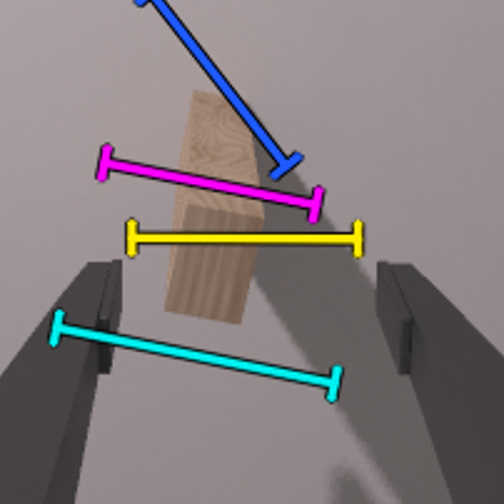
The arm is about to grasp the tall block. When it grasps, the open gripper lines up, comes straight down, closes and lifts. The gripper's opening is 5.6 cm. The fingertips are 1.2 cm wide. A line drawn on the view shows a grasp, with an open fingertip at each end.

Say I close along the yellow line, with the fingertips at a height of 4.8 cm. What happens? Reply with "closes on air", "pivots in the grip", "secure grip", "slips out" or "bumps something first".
secure grip
